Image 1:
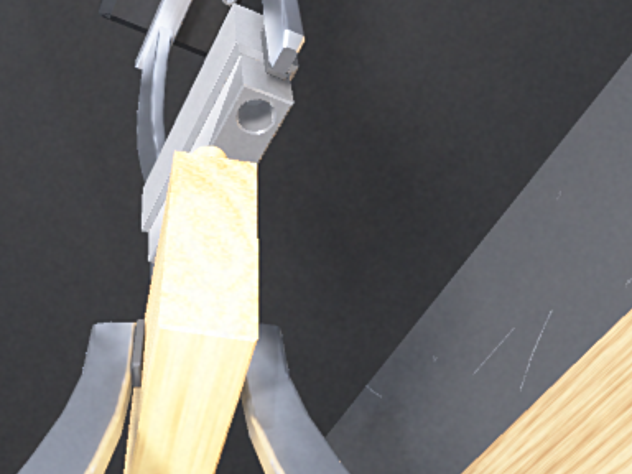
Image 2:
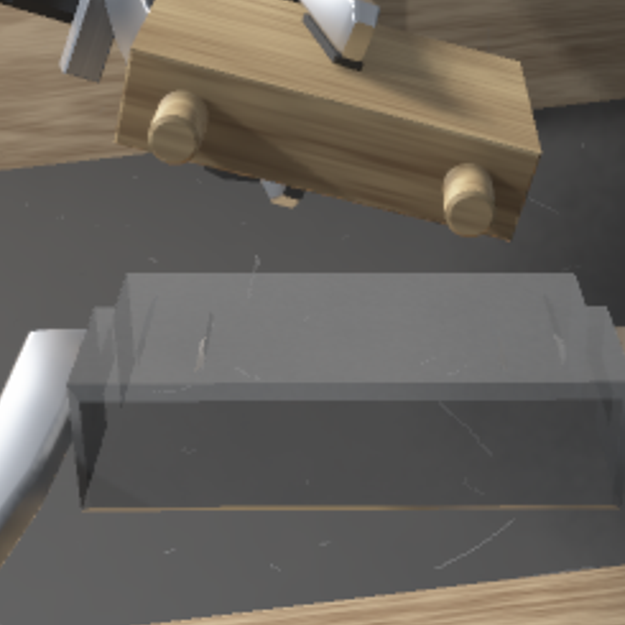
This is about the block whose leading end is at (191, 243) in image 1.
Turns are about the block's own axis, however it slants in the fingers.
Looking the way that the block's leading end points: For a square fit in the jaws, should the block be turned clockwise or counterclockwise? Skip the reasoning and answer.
counterclockwise
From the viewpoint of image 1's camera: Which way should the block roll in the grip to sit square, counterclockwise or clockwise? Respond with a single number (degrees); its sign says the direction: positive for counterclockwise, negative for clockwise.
8.5
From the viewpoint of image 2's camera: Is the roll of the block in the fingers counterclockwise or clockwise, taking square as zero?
counterclockwise
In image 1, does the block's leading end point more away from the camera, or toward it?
away
